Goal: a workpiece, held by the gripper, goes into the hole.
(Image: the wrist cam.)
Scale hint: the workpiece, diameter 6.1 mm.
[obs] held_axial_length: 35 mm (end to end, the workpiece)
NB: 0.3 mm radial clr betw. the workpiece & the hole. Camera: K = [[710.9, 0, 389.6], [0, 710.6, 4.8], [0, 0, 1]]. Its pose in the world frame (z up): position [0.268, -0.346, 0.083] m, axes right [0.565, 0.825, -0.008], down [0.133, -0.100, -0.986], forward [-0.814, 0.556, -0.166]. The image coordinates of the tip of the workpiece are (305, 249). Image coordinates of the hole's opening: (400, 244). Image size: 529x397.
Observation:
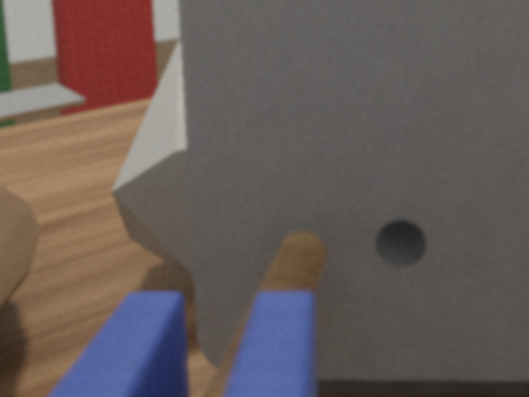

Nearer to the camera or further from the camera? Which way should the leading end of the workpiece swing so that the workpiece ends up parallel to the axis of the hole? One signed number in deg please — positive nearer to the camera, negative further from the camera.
-4
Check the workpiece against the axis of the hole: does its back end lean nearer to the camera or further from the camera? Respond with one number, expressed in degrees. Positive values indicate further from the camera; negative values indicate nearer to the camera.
+4
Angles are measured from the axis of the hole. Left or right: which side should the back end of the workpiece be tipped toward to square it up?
Right
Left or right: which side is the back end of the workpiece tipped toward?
Left
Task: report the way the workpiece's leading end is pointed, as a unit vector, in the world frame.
[-0.74, 0.67, 0.06]
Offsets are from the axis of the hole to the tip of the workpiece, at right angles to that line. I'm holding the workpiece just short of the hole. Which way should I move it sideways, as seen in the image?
Right.
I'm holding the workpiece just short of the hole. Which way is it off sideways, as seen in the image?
Left.
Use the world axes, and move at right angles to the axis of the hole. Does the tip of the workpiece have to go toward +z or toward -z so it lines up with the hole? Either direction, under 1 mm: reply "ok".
ok
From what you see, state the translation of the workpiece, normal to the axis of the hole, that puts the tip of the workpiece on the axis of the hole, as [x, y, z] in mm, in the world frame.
[7.1, 9.9, -0.3]
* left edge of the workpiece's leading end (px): (288, 245)
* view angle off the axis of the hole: 28°
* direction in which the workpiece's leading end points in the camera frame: [0.14, -0.22, 0.96]
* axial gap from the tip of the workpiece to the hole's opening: 2.0 mm
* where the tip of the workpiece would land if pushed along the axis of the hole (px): (307, 241)
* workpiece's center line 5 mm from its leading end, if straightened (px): (299, 270)
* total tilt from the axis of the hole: 7°
